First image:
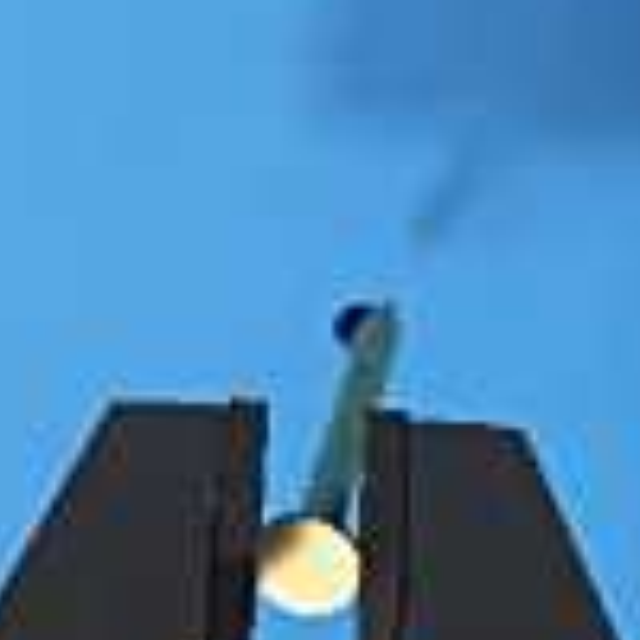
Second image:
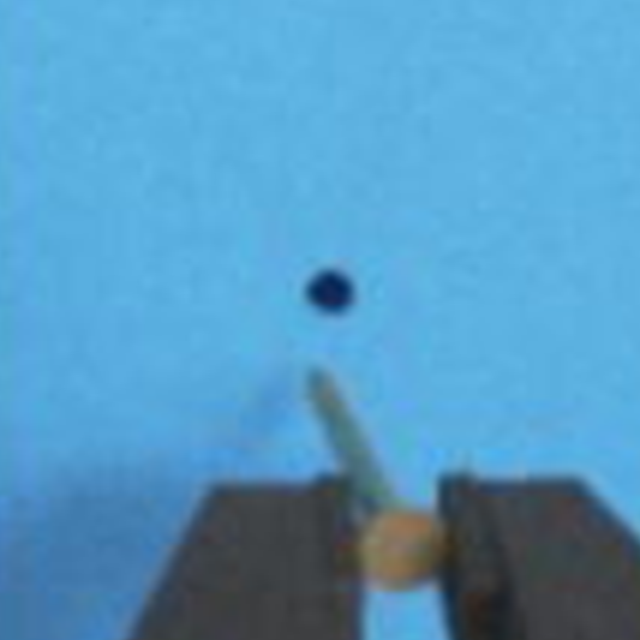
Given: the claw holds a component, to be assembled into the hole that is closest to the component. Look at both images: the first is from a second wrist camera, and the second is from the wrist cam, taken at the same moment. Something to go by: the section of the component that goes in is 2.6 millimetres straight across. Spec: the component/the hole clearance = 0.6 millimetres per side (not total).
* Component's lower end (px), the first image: (390,301)
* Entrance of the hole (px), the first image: (362,329)
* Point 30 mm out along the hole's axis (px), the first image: (356,602)
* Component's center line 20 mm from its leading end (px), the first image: (338,466)
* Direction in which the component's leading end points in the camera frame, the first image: [0.20, -0.32, 0.93]
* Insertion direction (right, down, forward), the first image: [0.06, -0.34, 0.94]
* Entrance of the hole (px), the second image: (330,294)
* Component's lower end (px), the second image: (311,367)
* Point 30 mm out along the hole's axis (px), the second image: (353,453)
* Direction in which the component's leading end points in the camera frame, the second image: [-0.15, -0.19, 0.97]
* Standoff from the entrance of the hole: 0.4 cm
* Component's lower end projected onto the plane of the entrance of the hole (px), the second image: (309,348)
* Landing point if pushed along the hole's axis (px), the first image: (390,271)
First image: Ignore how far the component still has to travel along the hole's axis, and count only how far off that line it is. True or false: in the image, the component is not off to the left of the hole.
True
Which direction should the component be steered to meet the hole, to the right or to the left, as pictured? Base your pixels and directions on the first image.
It should be steered to the left.
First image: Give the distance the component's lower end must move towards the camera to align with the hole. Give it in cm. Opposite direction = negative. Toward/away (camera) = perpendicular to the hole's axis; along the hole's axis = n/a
-0.4
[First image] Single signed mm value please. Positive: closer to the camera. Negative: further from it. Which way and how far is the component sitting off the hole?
4
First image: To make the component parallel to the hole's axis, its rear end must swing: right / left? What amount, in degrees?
8° right
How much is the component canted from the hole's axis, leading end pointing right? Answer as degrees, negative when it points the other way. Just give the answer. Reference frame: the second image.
-8
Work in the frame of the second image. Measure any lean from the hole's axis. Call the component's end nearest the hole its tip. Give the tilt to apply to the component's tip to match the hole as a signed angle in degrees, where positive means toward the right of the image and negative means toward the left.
+8°
